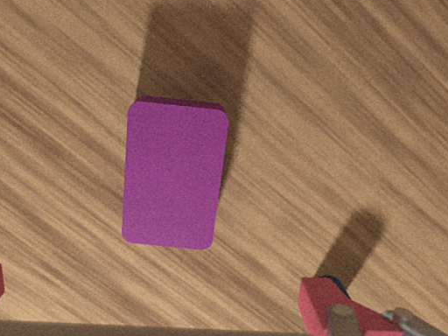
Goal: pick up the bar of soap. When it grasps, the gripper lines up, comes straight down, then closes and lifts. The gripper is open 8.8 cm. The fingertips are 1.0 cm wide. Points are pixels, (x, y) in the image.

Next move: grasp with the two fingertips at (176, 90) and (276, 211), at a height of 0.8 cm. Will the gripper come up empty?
Yes.
